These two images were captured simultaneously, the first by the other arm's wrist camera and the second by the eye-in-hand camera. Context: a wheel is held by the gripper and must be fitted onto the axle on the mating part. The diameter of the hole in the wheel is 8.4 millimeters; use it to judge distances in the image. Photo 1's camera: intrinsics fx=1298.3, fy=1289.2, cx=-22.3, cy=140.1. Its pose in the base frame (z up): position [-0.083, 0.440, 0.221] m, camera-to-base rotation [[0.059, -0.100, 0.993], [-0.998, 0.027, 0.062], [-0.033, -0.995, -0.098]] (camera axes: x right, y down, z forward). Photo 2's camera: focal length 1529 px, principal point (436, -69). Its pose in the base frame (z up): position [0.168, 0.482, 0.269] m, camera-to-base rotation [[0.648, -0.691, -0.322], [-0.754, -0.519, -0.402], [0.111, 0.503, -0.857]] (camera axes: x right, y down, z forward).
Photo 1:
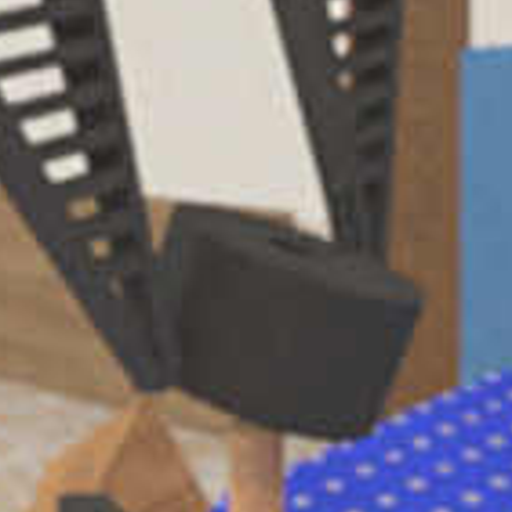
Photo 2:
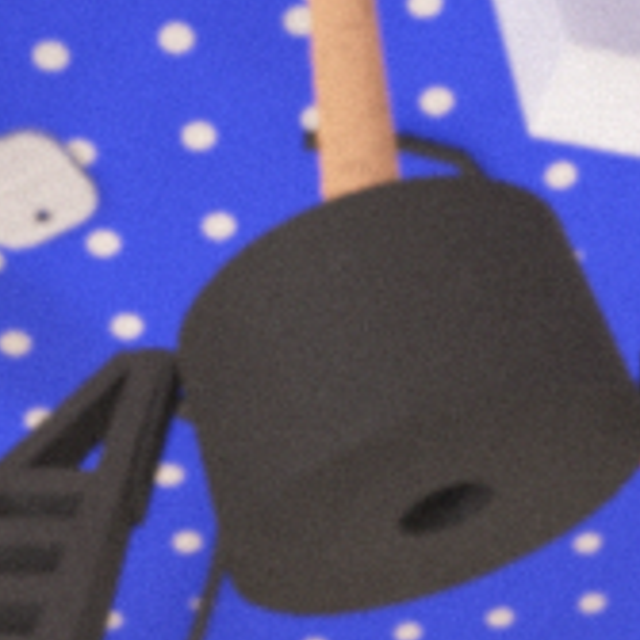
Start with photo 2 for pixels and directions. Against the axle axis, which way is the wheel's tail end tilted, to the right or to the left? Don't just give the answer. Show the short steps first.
Leading end at (373, 294)
20 mm back along its center line: (445, 501)
If it were straight, that would be at (393, 473)
The difference has a component of 50.0 px to the right
At about 12.56 px/mm, that's 50.0 / 12.56 = 4.0 mm
Its tail end leans asin(4.0 / 20) = 12° that way, so its leading end points to the left
=> Right
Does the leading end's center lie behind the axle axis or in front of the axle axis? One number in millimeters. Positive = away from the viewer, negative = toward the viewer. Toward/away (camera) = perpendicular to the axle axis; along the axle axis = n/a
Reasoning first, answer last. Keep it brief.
Photo 2: leading end at (373, 294), axle at (369, 259)
Photo 1: leading end at (248, 383), axle at (256, 426)
Let g be the gap along the axis, d the offset away from photo 2's camera, and s the offset to the right in photo 2
s ≈ 0.0 mm
In photo 2 it looks 3.1 mm out along the axis: 0.68 g + 0.74 d = 3.1
In photo 1 it looks 6.0 mm out along the axis: 0.95 g - 0.19 d + 0.25 s = 6.0
Solving: g = 6.0 mm, d = -1.4 mm
=> -1.4
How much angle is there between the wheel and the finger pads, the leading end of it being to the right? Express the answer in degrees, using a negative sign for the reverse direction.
-19
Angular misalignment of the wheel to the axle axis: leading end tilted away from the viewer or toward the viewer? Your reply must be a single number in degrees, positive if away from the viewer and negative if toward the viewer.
-16
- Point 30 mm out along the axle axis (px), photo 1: (253, 217)
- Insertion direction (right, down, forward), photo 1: [0.03, 0.99, 0.10]
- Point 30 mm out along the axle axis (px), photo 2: (398, 527)
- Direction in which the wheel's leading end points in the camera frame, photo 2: [-0.32, -0.69, 0.65]
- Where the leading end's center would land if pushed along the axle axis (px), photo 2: (368, 248)
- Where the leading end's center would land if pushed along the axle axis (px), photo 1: (248, 424)
